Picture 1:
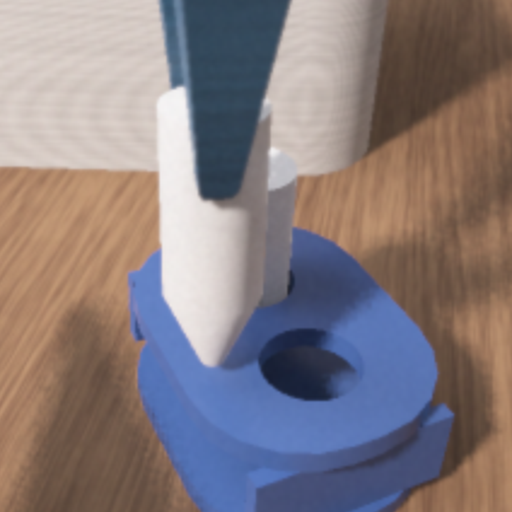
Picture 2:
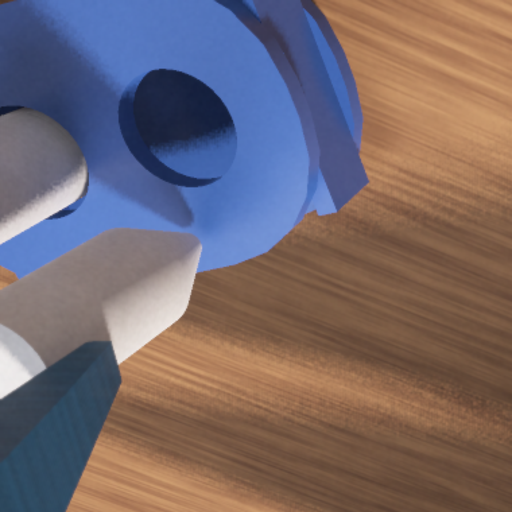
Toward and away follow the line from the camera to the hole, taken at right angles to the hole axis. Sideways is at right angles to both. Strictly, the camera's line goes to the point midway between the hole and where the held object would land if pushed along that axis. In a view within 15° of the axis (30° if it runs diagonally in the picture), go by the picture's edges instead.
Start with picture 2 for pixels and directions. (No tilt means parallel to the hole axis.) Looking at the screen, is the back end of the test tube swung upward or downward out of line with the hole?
upward
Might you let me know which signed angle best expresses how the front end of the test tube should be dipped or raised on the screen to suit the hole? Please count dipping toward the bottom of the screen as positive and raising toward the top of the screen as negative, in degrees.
-2°
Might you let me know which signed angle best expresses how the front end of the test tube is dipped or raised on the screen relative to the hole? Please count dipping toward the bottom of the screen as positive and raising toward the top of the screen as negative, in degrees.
+2°
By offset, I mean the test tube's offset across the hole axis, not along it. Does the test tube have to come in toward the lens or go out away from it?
in
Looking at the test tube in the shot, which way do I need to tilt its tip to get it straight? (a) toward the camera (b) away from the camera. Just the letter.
b
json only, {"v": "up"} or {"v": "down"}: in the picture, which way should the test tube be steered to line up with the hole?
{"v": "up"}
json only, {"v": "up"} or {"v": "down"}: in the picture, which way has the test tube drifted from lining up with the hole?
{"v": "down"}
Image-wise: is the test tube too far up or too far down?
Too far down
